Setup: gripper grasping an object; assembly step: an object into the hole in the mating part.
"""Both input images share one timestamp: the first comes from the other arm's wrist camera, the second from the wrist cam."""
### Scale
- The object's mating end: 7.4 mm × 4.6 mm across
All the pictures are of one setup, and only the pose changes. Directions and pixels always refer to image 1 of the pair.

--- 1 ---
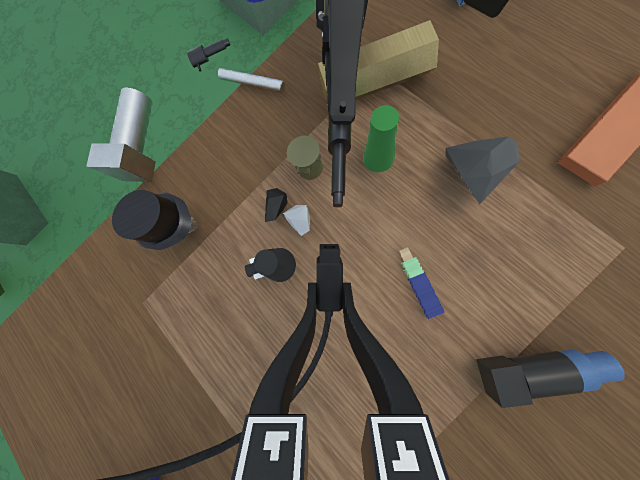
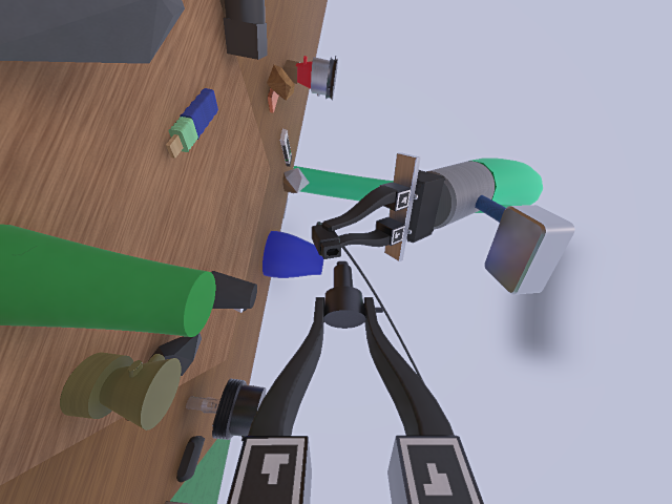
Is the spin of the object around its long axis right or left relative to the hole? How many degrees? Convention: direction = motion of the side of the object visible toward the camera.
0°
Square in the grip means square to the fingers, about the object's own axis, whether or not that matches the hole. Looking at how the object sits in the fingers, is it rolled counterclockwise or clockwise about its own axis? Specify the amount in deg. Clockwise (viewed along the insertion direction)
0°
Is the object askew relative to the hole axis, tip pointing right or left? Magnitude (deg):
left, 1°
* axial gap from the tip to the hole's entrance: 2.07 cm

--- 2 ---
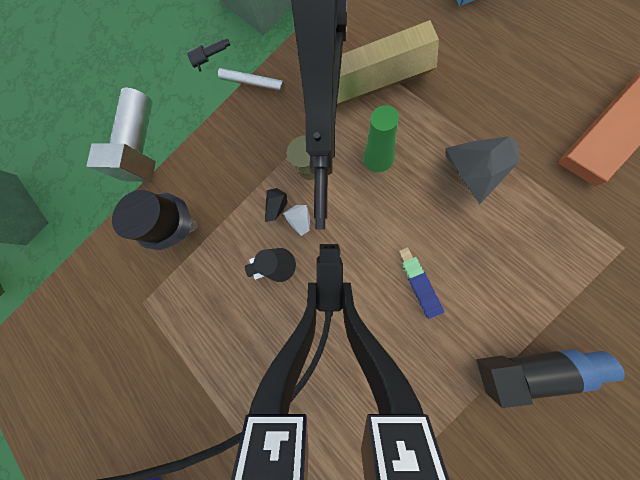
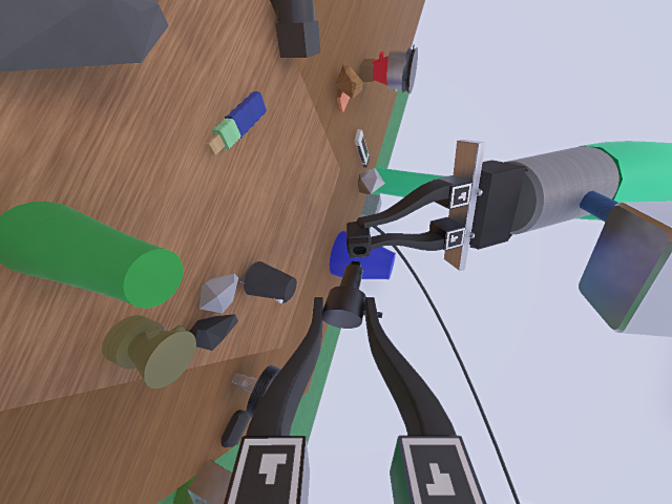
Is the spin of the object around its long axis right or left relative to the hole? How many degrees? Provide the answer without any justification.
left, 7°
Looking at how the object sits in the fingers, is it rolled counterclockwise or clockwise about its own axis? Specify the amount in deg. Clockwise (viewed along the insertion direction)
0°
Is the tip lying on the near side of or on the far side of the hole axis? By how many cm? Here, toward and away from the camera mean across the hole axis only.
far side, 0.29 cm
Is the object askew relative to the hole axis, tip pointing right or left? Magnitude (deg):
left, 1°
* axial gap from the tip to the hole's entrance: 0.84 cm

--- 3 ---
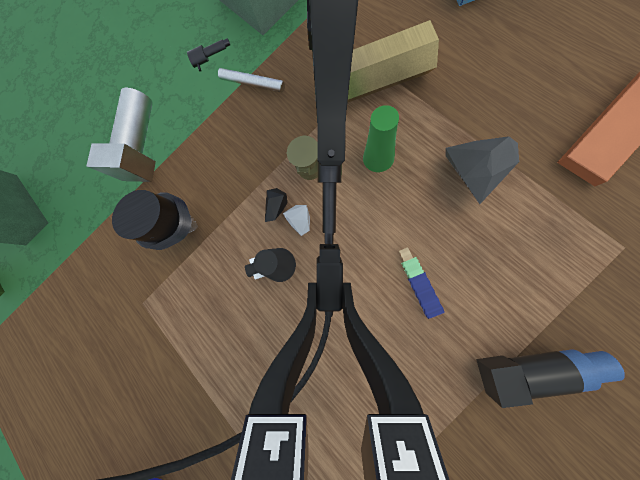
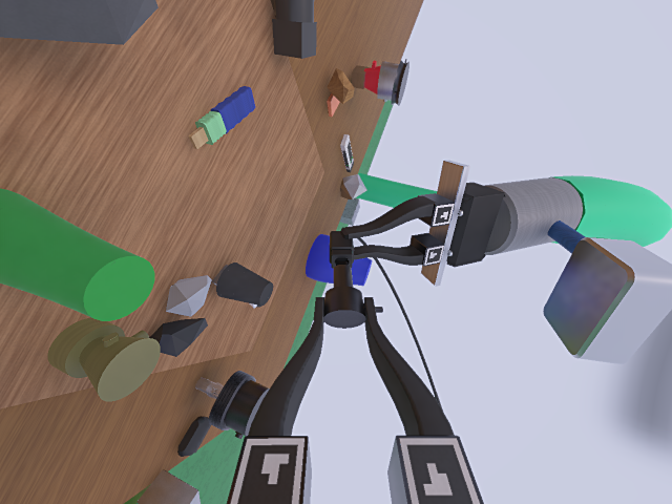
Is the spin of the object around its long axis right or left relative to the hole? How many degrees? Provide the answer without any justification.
0°
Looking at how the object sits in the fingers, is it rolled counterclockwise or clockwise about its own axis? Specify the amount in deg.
0°
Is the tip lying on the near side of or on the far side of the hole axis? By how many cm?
near side, 0.02 cm
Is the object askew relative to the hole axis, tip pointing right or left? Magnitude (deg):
0°
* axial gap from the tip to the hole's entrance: 0.20 cm

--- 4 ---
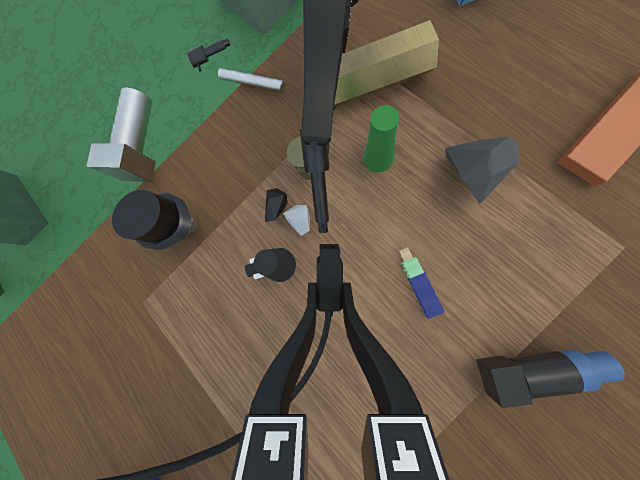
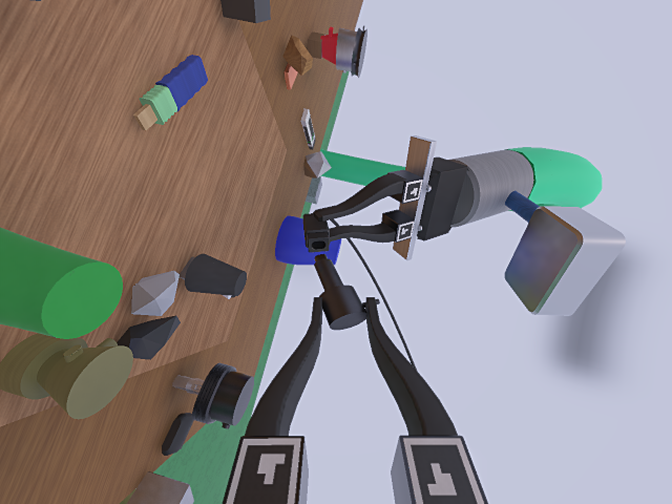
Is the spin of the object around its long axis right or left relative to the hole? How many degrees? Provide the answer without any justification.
0°
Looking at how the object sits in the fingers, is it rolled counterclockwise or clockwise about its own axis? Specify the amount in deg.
clockwise, 2°
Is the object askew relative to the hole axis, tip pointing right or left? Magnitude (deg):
right, 5°
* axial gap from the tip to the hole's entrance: 0.82 cm

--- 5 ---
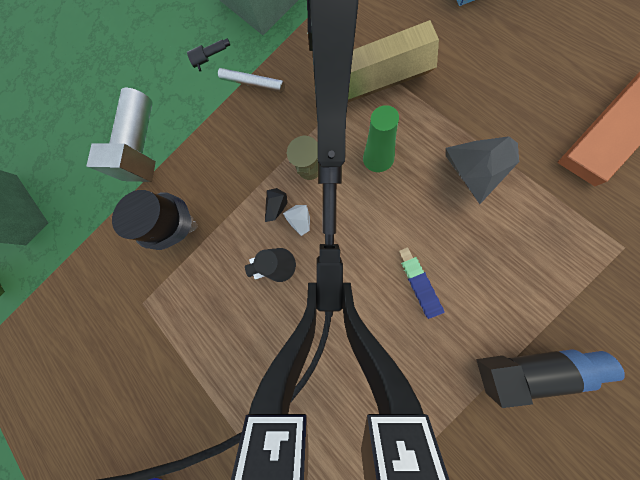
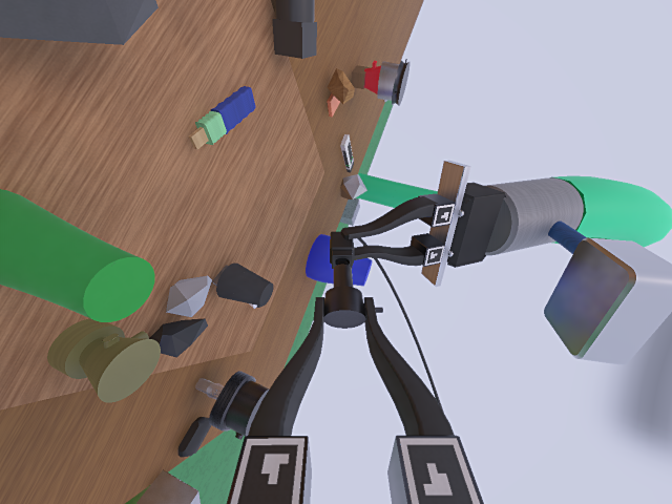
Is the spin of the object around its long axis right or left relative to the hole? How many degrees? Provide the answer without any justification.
0°
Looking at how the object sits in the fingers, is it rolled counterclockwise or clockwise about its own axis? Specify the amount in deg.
0°
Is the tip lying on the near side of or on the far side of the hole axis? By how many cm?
0.00 cm
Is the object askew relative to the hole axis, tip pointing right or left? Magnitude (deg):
0°
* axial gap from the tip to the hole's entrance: 0.16 cm

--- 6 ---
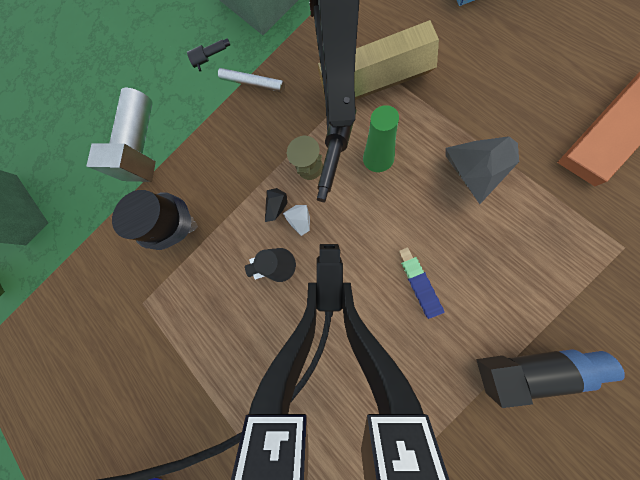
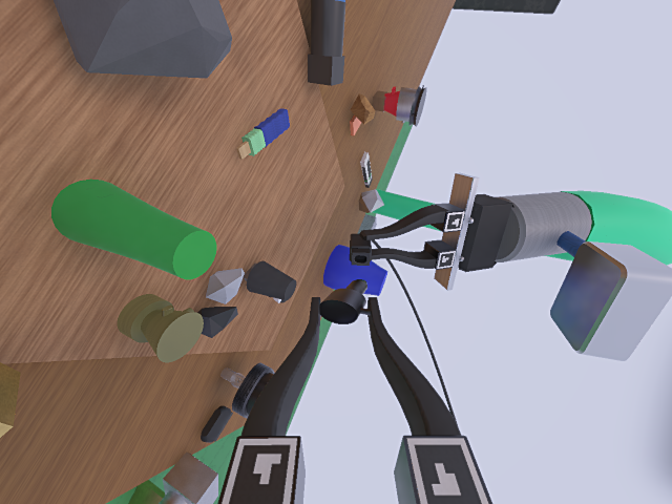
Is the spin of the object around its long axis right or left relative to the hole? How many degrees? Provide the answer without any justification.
0°
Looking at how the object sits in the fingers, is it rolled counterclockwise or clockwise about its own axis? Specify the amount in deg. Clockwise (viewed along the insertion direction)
clockwise, 3°
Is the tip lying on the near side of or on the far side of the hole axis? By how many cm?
near side, 0.01 cm
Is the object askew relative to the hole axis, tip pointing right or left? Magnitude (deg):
left, 14°
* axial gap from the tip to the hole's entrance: 2.34 cm
